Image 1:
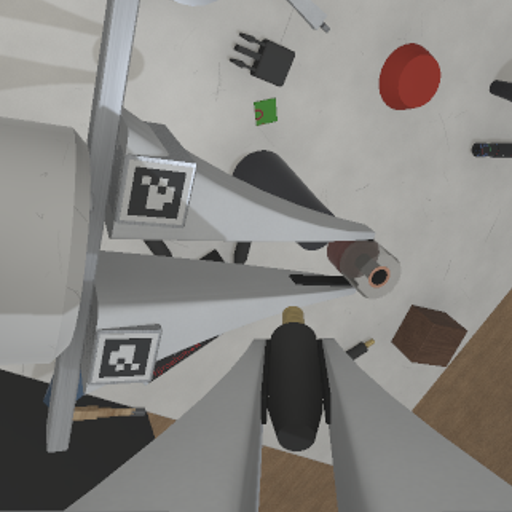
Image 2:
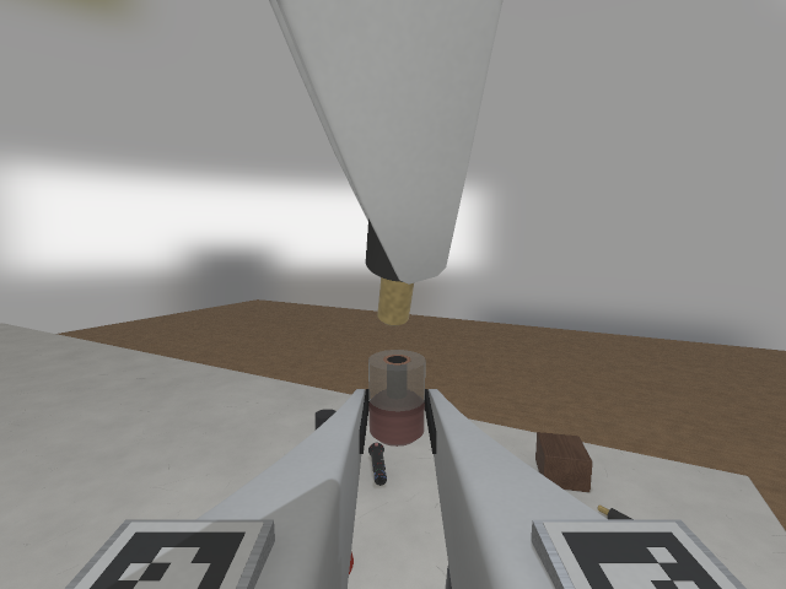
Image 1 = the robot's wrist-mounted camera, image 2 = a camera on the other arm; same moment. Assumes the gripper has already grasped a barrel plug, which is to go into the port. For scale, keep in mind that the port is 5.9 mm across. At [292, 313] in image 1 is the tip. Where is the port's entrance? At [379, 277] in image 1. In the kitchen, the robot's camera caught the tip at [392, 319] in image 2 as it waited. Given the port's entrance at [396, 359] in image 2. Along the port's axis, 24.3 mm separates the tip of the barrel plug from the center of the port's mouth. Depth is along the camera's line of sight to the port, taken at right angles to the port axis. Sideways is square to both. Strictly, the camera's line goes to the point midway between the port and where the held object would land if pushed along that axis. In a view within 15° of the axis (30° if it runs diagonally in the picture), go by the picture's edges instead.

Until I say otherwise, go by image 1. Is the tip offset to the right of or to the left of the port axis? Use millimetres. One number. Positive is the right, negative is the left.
-25.2

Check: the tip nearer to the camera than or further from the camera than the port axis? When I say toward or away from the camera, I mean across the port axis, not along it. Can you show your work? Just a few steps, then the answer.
Image 1: tip at [292, 313], port at [379, 277]
Image 2: tip at [392, 319], port at [396, 359]
Let g be the gap along the axis, d the offset away from image 1's camera, and s the offset to the right in image 1
s ≈ -25.2 mm
In image 1 it looks -9.2 mm out along the axis: 0.7 g + 0.71 d + 0.07 s = -9.2
In image 2 it looks 6.9 mm out along the axis: 0.93 g + 0.29 d + 0.22 s = 6.9
Solving: g = 24.0 mm, d = -34.2 mm
Answer: Nearer

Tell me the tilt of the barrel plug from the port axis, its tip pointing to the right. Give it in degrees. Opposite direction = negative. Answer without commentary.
17

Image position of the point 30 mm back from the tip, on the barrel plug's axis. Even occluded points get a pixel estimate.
[295, 402]

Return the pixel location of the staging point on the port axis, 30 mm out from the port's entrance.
[436, 330]

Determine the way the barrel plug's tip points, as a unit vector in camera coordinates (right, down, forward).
[0.02, -0.41, 0.91]

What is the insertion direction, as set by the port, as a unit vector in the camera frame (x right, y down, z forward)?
[-0.35, -0.38, 0.85]

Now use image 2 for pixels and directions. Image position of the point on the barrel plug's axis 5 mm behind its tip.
[395, 295]

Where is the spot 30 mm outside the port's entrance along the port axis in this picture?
[397, 256]

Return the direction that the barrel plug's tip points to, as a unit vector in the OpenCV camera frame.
[-0.10, 0.83, 0.55]

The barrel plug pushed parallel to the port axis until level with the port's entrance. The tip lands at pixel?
[392, 444]

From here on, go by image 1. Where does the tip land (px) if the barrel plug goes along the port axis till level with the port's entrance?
[260, 266]
